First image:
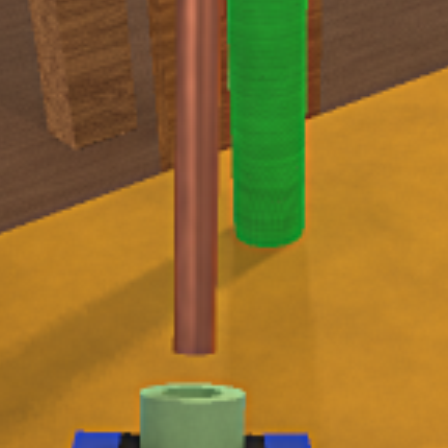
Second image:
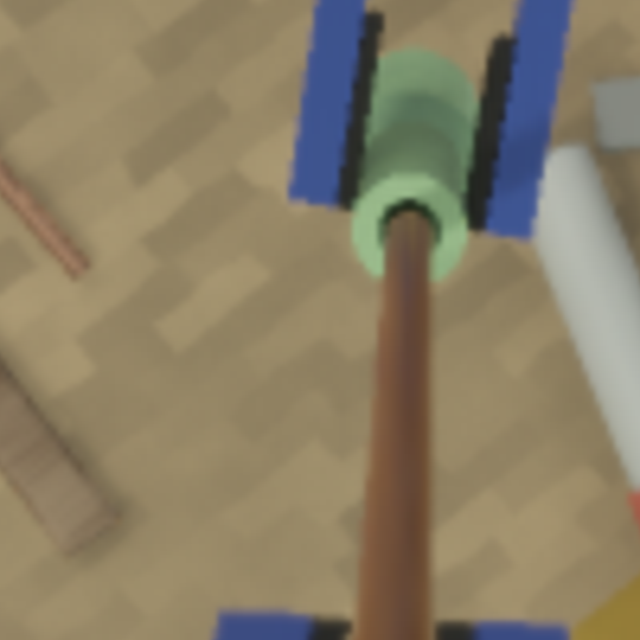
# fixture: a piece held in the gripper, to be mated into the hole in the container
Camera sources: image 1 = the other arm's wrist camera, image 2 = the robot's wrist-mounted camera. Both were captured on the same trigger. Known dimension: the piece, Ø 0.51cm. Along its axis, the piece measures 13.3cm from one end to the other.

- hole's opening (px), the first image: (192, 392)
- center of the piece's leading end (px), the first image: (194, 352)
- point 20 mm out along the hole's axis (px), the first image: (194, 222)
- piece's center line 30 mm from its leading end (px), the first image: (197, 86)
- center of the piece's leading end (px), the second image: (408, 234)
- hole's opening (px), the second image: (409, 232)
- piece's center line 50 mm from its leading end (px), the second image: (403, 368)
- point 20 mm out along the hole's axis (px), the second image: (407, 277)
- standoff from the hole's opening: 5.0 mm
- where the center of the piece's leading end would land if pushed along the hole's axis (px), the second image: (409, 224)
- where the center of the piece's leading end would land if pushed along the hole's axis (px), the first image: (194, 393)

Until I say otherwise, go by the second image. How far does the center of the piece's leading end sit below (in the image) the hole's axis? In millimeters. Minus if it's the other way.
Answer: -0.9
